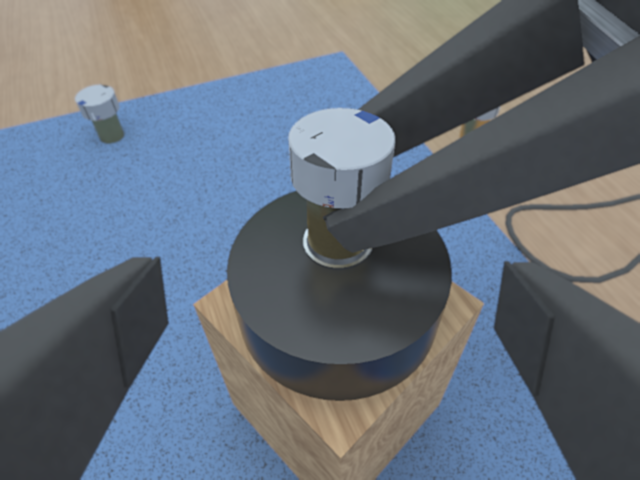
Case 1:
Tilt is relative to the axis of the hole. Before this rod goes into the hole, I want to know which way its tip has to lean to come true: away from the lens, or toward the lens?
Away from the lens

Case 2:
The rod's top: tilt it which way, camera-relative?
Toward the camera.
